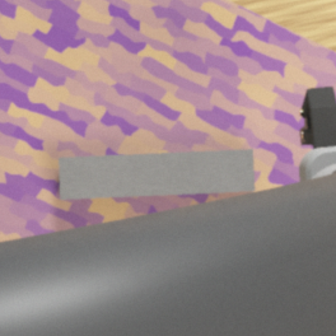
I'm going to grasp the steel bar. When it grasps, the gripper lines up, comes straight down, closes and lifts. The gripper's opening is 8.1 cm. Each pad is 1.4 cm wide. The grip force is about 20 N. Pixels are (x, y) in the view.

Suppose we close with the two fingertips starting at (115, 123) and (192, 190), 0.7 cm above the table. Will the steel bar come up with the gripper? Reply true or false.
false
